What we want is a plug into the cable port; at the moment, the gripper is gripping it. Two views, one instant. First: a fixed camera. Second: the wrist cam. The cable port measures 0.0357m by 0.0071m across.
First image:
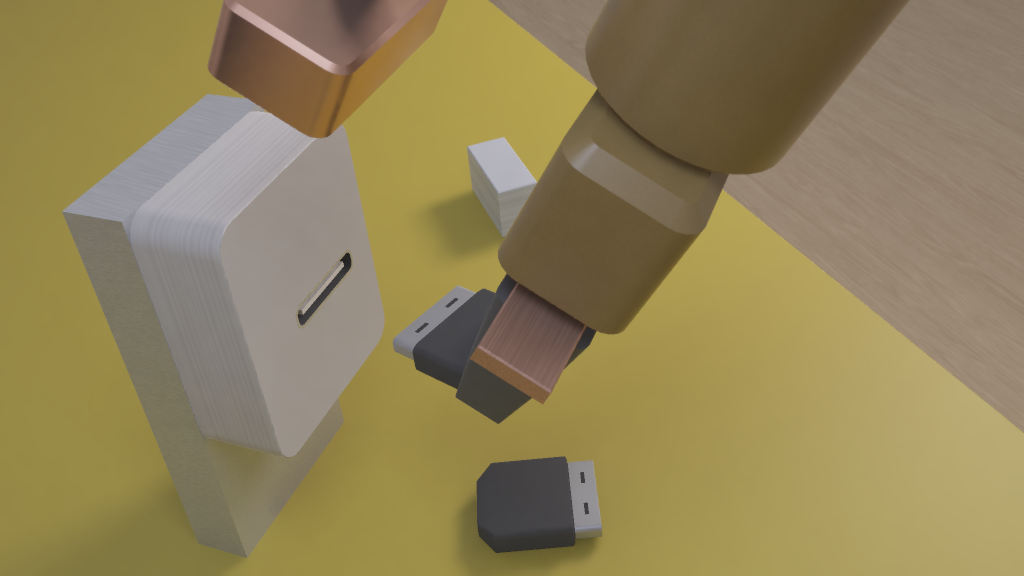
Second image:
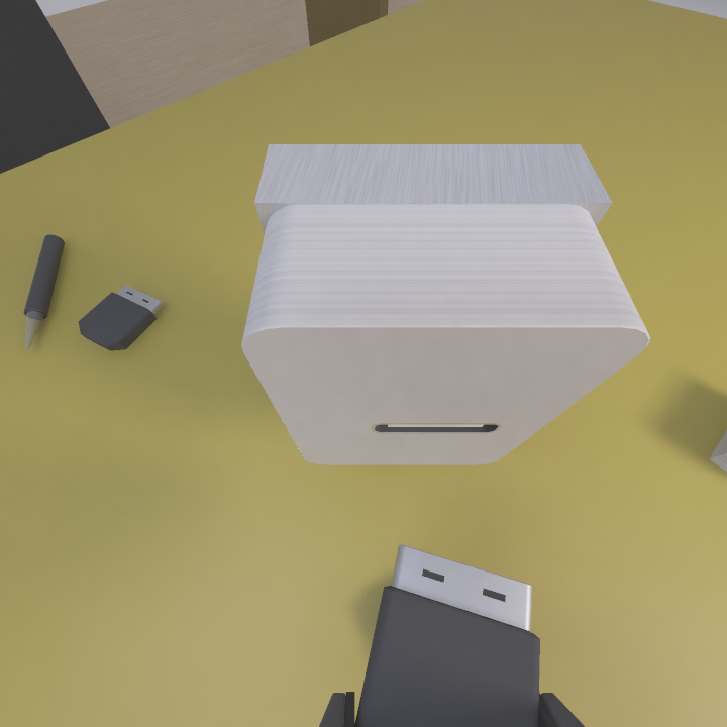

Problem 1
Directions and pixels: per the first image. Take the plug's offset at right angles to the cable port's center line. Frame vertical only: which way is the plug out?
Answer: Toward the bottom
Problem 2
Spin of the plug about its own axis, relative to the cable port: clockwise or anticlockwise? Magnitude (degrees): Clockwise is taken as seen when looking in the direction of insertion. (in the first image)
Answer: 0 deg
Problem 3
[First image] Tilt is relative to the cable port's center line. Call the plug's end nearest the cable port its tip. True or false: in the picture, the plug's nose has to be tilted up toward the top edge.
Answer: False
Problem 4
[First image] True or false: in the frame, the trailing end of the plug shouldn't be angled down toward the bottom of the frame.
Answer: True
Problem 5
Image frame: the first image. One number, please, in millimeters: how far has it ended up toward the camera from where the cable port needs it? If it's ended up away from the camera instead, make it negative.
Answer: -11 mm
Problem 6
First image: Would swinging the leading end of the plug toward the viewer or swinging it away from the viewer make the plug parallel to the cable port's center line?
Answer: toward
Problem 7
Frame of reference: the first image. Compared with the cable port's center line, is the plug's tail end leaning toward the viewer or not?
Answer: yes
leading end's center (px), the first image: (427,317)
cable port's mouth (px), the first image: (325,287)
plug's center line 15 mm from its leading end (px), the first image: (461,332)
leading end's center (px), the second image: (462,564)
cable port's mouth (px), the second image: (435,428)
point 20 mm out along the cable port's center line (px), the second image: (443,500)
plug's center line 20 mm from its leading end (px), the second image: (451,656)
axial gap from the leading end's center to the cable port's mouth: 35 mm
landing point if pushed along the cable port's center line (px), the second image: (447,438)
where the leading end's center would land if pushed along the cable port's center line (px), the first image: (338,300)
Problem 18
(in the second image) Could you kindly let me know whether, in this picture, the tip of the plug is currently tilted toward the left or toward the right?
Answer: The tip is tilted toward the right.
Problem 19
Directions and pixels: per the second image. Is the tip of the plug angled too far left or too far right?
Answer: Too far right
